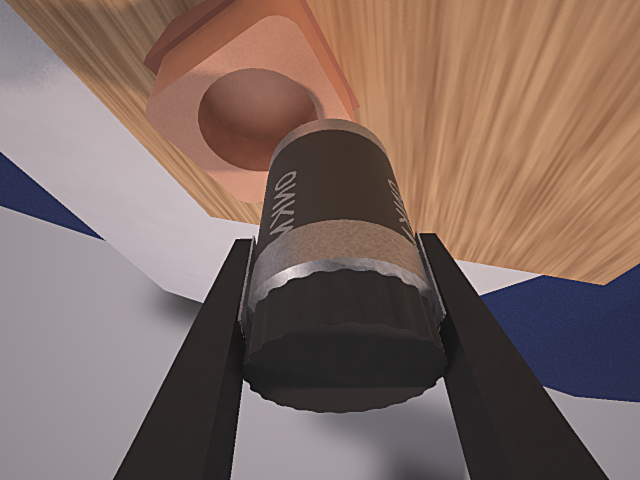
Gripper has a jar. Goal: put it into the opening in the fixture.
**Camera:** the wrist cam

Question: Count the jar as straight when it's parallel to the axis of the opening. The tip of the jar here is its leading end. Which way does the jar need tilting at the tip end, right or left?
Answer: Left
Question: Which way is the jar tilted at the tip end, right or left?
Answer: Right
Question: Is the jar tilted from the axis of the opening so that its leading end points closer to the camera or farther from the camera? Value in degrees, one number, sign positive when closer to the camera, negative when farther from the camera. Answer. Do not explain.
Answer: -10
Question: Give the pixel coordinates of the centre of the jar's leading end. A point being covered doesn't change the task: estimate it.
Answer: [329, 173]
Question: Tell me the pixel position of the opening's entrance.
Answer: [259, 127]
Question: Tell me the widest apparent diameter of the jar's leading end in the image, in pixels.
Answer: 108 px
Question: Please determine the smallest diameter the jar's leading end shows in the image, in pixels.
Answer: 93 px
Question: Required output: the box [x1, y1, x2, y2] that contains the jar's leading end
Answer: [275, 121, 383, 214]
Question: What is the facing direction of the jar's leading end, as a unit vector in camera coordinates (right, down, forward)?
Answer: [-0.02, -0.70, 0.72]
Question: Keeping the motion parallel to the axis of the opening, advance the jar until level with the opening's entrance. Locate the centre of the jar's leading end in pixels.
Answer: [320, 122]
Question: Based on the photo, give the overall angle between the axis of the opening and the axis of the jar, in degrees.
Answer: 11°
